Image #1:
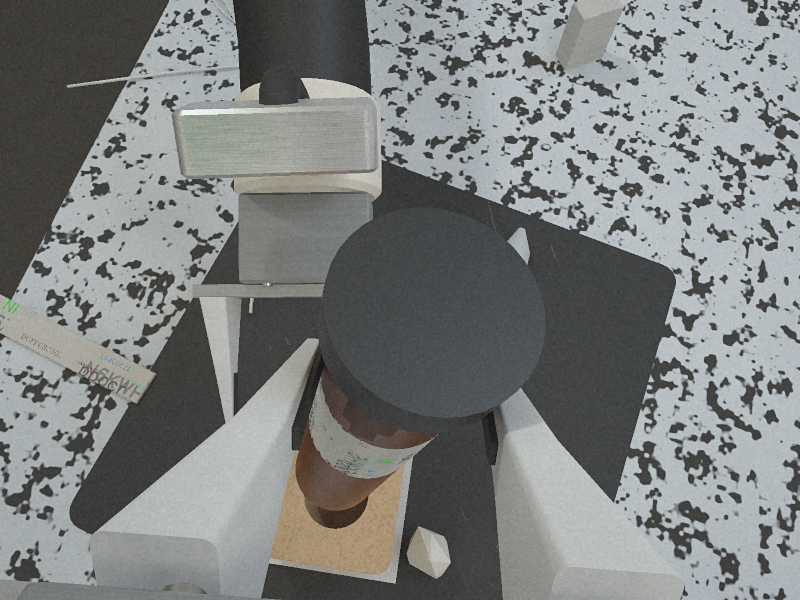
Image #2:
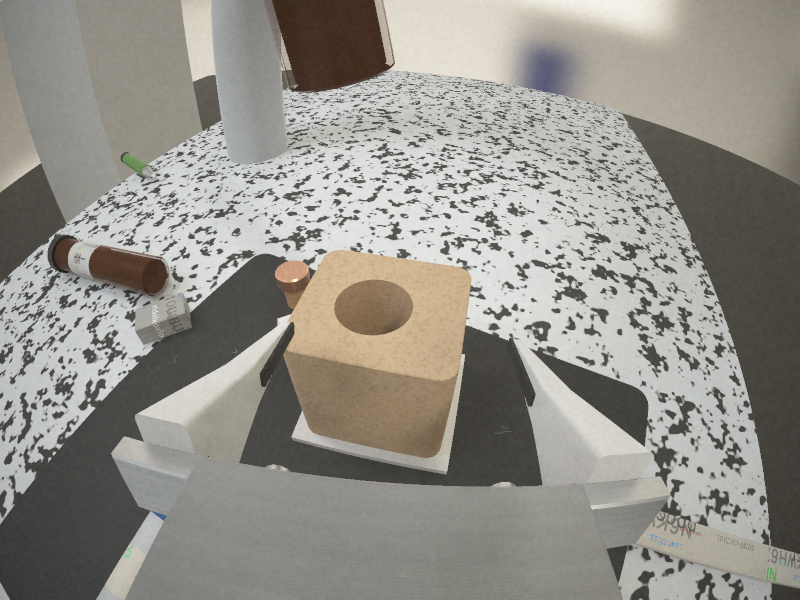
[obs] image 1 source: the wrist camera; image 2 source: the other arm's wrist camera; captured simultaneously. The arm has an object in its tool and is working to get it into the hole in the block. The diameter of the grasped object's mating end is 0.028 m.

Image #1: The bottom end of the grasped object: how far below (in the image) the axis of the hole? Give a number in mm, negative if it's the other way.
-2.0
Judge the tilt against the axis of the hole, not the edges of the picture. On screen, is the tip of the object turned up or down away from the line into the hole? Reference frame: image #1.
down
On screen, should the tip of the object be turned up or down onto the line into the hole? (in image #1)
up
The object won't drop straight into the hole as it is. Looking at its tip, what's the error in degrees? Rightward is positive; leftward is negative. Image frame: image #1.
-10.2°
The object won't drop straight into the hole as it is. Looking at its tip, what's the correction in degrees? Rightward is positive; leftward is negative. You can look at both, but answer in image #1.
+10.2°
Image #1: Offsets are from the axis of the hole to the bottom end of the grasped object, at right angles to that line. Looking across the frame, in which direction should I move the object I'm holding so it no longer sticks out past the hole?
To the left.
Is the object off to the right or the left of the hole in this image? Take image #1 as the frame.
The right
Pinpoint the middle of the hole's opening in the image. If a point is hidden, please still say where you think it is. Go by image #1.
x=336, y=494
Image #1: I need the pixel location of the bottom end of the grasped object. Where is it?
x=336, y=468
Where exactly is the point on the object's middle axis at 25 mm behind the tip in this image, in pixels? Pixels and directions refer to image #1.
x=345, y=454
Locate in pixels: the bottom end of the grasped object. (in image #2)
x=342, y=76
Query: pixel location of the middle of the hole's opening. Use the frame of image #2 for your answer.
x=373, y=305
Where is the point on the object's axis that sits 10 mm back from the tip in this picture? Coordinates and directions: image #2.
x=333, y=40
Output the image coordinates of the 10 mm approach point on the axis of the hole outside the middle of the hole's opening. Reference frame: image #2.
x=372, y=285
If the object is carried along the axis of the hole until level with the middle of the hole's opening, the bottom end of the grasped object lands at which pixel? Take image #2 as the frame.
x=356, y=308
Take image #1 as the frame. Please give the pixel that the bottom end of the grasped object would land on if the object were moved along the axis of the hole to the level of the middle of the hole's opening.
x=349, y=490
